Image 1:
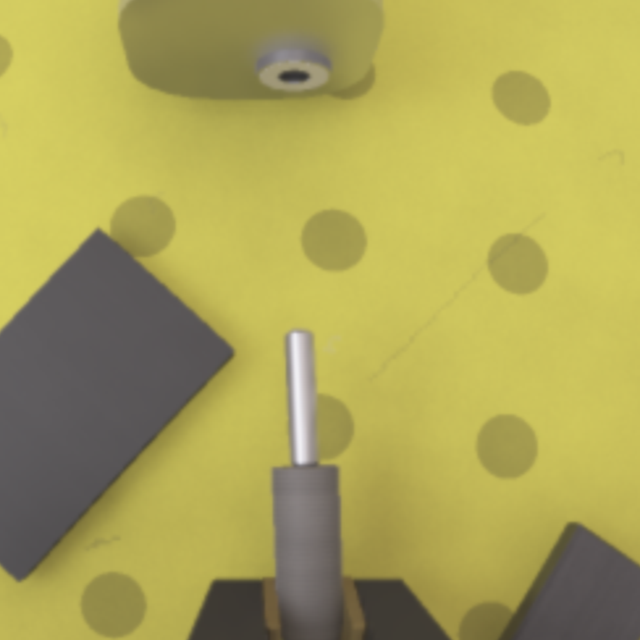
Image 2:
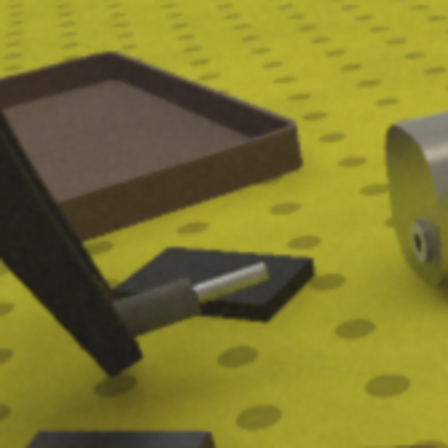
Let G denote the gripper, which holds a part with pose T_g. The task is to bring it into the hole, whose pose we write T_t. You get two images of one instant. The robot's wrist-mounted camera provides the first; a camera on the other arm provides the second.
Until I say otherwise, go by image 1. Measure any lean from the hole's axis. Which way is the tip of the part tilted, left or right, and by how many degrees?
Left, 2 degrees
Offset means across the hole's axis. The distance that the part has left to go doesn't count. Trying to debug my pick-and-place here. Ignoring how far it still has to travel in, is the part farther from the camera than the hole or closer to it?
Closer
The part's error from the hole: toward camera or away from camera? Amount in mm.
Toward camera, 3 mm.
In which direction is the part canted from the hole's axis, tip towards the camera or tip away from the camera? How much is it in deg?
towards, 4°
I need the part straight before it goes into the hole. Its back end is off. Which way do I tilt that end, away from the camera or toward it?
Toward the camera.
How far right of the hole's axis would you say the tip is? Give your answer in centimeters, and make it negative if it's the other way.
0.0
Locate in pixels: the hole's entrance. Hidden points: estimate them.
(294, 76)
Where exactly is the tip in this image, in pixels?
(299, 330)
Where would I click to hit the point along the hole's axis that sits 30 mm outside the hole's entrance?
(298, 276)
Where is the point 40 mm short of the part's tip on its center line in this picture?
(310, 630)
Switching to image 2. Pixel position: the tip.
(266, 270)
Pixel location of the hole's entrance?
(418, 242)
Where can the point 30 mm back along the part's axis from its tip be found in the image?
(143, 313)
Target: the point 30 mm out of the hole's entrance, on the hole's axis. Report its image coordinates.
(301, 272)
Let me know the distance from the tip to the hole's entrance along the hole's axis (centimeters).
3.8 cm
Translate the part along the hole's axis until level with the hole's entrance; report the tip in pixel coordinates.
(416, 231)
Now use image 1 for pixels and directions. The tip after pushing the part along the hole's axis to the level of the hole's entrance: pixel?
(293, 68)
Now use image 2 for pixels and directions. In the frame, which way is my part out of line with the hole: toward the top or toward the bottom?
top
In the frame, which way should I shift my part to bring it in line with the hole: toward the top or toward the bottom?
bottom
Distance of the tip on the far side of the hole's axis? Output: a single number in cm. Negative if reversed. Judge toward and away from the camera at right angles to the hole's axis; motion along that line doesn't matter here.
-0.1
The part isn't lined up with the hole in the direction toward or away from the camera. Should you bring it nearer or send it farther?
Farther
